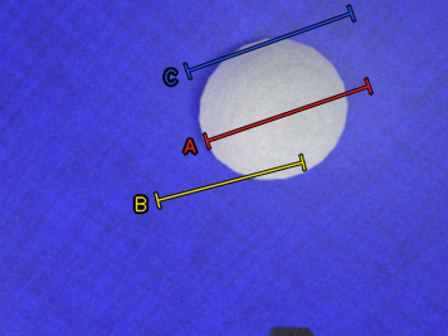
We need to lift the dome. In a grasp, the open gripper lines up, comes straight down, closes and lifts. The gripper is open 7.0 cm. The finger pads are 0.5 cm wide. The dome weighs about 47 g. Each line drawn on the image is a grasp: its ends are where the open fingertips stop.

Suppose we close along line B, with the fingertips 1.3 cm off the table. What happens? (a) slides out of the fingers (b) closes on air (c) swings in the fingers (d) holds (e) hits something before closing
e
